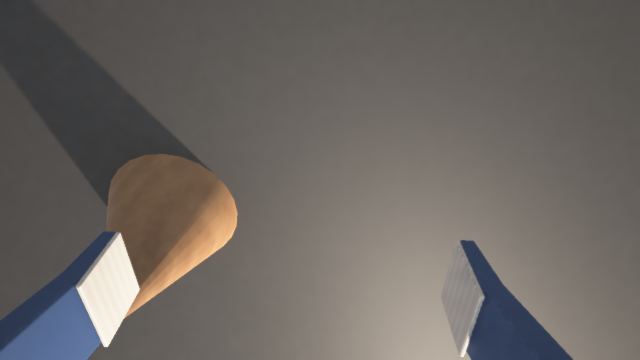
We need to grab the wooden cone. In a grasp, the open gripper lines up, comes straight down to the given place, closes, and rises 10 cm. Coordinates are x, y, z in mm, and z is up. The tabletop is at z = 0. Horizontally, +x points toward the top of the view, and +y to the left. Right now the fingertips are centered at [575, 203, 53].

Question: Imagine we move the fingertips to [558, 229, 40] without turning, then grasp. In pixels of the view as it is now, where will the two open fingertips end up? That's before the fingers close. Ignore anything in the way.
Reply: [85, 269] and [349, 276]

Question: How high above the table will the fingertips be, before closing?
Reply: 40 mm

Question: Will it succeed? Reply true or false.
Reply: true
